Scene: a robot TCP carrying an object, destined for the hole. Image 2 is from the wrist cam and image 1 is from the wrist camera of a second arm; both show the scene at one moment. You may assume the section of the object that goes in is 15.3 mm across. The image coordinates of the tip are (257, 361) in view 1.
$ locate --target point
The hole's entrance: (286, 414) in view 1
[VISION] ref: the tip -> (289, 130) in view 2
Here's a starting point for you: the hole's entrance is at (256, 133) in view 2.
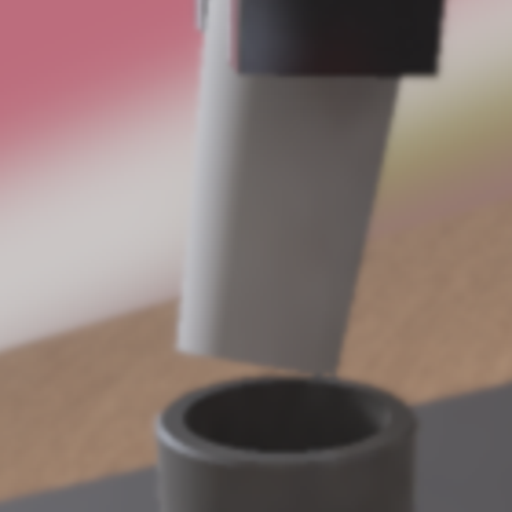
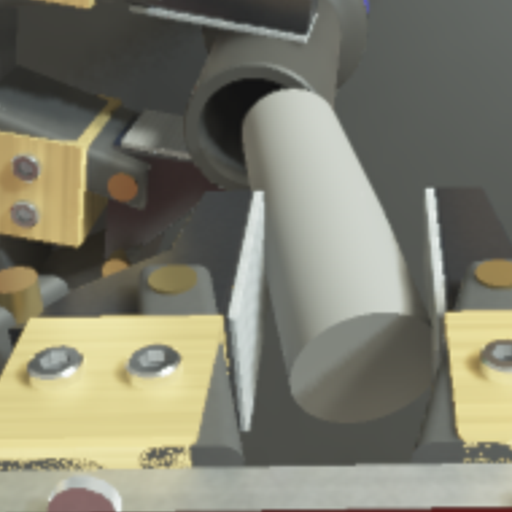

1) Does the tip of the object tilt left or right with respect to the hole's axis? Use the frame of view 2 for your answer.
left
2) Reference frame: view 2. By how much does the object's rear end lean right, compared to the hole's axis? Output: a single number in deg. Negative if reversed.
16.5
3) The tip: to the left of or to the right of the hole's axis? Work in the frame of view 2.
right
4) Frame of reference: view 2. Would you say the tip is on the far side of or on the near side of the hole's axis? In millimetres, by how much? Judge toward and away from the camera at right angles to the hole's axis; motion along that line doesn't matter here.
2.8 mm to the near side
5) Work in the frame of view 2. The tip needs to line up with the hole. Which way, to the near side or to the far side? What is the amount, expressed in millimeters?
2.8 mm to the far side
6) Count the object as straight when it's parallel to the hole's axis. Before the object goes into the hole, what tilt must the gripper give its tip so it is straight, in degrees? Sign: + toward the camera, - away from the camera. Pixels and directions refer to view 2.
-8.6°
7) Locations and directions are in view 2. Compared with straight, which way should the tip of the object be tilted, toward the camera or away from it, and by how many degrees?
Away from the camera, 8.6°
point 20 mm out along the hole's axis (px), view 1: (281, 149)
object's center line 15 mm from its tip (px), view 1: (287, 168)
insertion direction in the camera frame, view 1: [0.00, 0.88, 0.48]
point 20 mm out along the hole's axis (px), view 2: (240, 196)
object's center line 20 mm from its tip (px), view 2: (318, 221)
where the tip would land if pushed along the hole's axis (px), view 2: (290, 122)
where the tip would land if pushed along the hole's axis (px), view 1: (258, 395)
